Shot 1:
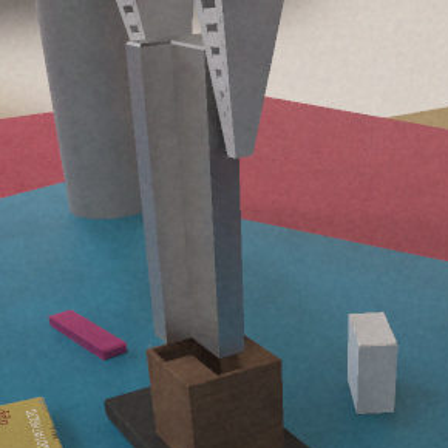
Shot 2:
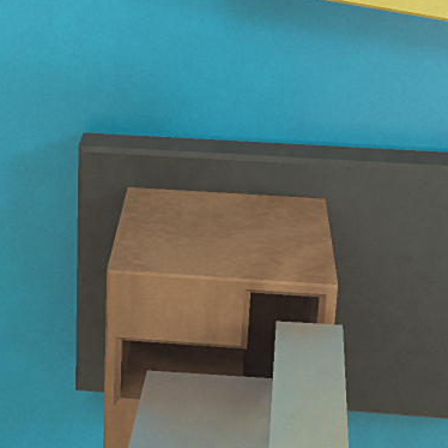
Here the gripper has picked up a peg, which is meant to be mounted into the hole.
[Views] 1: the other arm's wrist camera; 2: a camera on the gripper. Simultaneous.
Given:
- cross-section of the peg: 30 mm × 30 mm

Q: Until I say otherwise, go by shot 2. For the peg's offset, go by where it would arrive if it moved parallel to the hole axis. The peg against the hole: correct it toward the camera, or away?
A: toward the camera
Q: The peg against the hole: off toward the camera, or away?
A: away
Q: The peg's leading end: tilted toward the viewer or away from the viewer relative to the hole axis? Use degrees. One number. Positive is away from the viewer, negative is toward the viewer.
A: 0
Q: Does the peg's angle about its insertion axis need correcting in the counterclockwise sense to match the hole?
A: No.
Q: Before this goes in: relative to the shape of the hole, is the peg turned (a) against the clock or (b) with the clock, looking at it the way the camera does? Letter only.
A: a
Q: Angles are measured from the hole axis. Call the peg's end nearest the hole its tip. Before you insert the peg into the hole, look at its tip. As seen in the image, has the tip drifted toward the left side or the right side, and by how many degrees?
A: The right side, 3 degrees
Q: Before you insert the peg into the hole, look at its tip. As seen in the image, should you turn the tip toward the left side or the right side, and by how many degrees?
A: The left side, 3 degrees
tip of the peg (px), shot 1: [211, 340]
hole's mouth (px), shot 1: [211, 353]
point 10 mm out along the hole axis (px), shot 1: [209, 327]
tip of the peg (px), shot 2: [241, 402]
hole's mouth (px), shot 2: [215, 379]
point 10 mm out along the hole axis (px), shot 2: [213, 412]
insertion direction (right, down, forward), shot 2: [0.12, -0.34, 0.93]
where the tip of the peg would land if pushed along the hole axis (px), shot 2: [241, 392]
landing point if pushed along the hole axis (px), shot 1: [211, 348]
